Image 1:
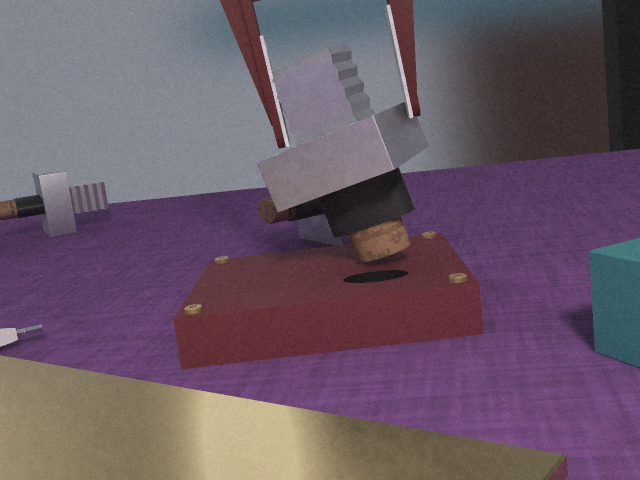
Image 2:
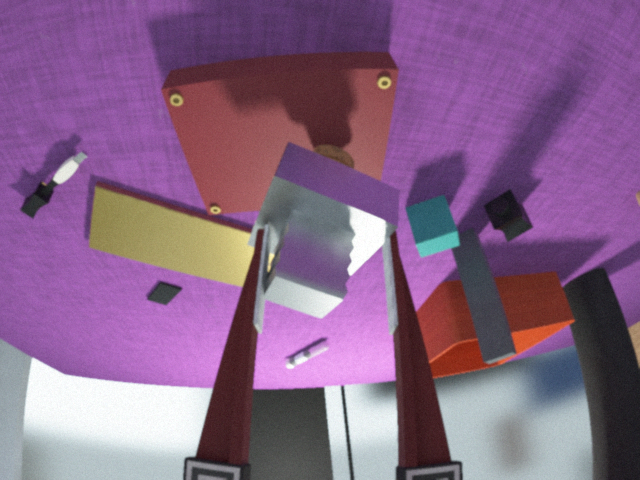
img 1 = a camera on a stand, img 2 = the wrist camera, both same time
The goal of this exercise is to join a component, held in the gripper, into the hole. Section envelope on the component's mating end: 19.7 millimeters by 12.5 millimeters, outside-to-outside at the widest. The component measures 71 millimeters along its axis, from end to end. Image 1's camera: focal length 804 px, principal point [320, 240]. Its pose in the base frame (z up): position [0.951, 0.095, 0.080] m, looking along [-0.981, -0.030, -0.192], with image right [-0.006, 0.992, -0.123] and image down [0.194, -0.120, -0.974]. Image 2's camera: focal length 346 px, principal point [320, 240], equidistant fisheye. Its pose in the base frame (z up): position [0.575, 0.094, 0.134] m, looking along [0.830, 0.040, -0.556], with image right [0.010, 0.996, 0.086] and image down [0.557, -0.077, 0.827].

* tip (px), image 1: [385, 253]
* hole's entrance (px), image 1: [375, 276]
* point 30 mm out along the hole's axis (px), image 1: [365, 185]
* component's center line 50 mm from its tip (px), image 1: [331, 117]
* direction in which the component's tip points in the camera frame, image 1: [0.38, 0.92, 0.13]
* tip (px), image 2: [334, 156]
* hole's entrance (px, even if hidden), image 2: [322, 176]
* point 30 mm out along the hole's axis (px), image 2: [328, 225]
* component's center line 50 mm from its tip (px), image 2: [312, 246]
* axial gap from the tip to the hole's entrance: 3.8 mm
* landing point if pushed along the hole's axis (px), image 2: [333, 151]
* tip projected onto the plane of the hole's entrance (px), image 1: [386, 263]
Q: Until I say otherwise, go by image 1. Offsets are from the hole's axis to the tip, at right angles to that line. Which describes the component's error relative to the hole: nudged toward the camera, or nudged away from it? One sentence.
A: It's nudged away from the camera.
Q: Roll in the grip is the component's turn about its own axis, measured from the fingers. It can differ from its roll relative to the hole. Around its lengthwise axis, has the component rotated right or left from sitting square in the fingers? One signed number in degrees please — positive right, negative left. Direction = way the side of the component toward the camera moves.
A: -22
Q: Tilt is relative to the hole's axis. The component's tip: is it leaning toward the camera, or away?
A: toward
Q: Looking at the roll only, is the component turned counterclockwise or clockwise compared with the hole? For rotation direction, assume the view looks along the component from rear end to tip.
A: clockwise
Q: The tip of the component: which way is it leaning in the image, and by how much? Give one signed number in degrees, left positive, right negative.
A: -15°
